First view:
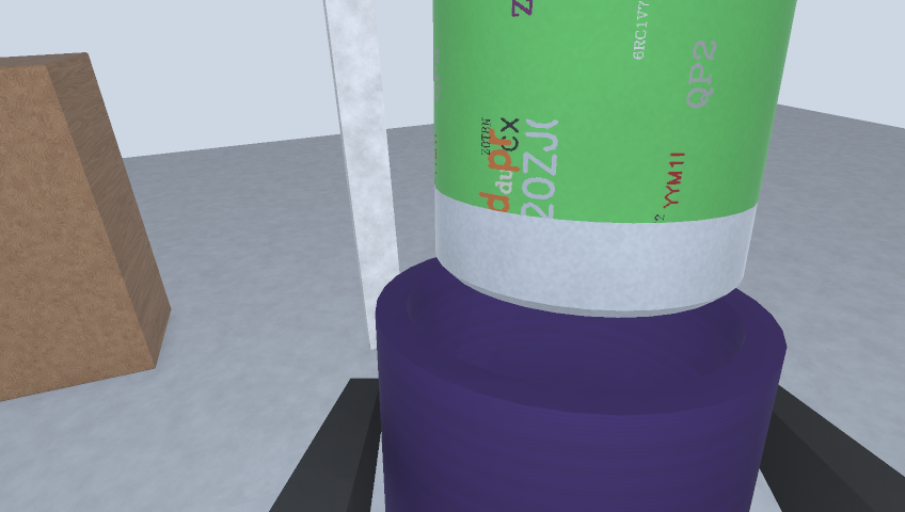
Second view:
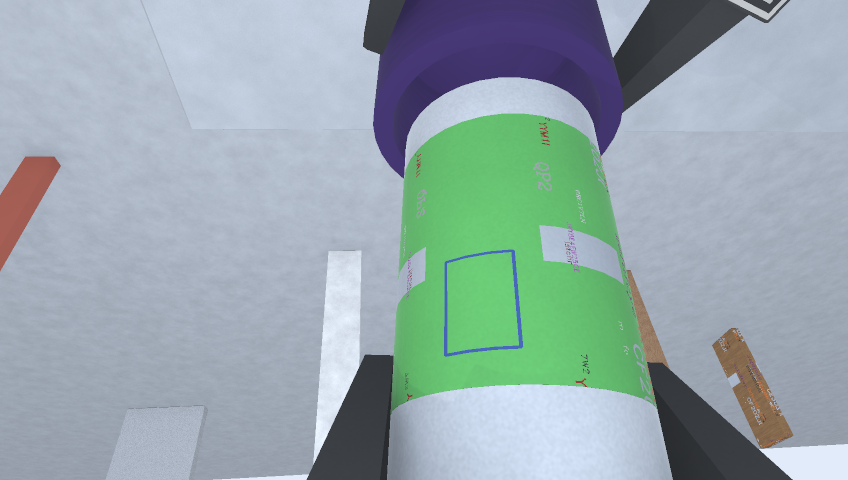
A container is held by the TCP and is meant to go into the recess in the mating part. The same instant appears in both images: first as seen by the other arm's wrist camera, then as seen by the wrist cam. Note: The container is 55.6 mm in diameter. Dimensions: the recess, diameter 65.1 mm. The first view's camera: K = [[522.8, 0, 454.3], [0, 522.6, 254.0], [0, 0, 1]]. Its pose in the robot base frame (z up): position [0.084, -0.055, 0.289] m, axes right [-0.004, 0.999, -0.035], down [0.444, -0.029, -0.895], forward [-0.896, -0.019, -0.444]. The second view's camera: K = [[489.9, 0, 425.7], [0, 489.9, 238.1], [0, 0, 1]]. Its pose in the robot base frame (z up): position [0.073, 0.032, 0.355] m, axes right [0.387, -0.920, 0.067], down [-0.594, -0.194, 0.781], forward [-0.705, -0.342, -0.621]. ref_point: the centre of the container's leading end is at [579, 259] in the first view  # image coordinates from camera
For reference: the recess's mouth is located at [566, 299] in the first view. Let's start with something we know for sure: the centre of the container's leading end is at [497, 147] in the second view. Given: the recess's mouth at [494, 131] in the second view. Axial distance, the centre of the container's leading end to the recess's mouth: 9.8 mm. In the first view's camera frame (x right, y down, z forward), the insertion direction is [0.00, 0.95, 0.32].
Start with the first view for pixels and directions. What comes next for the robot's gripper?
It's lined up and straight, so push it straight in.
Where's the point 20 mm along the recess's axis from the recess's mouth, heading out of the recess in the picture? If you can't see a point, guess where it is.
[573, 204]
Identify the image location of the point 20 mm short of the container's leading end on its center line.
[588, 155]
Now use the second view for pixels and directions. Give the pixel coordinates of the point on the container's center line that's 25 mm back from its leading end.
[503, 215]
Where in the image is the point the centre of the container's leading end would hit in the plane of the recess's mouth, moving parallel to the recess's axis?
[496, 123]
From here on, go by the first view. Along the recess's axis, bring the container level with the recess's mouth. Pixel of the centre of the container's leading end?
[575, 306]
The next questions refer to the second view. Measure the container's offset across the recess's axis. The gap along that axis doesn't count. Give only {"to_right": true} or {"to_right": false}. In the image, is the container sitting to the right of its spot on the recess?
{"to_right": true}
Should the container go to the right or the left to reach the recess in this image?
The left
